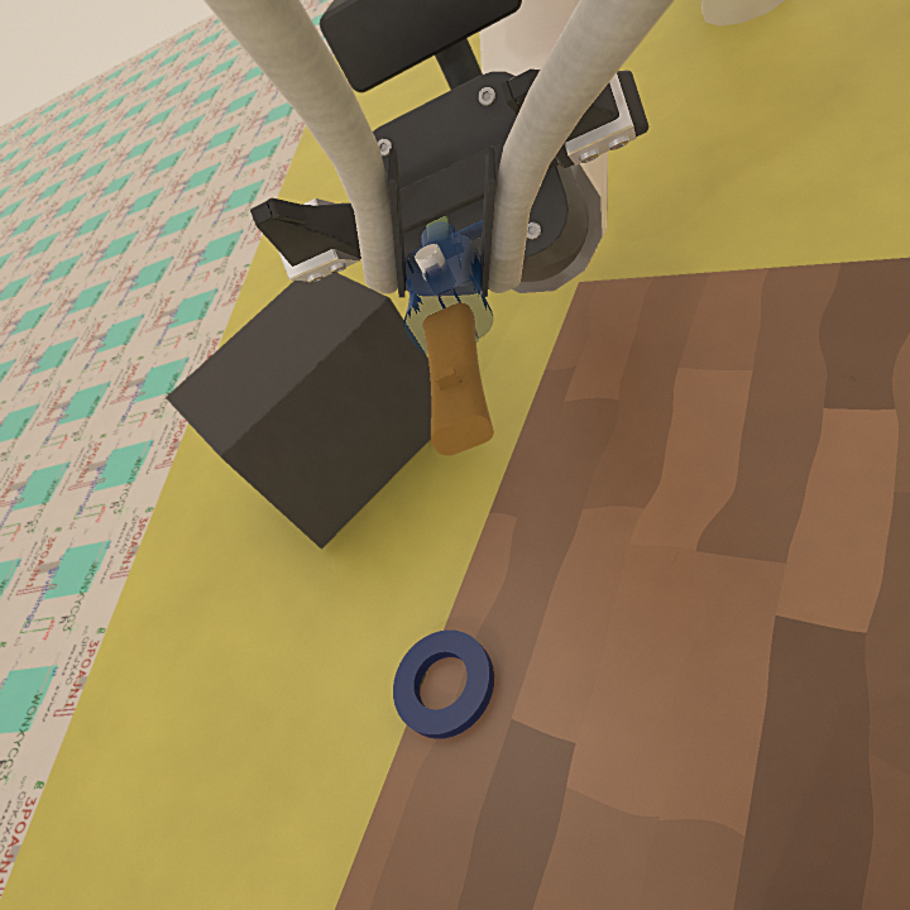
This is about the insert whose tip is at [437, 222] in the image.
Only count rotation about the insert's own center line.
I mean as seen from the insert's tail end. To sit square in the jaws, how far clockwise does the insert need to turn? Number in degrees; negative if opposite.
+25

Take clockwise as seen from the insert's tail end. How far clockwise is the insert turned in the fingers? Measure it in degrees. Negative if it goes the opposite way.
-25

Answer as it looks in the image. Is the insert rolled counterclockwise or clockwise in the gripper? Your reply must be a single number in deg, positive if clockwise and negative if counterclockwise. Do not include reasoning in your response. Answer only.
-25
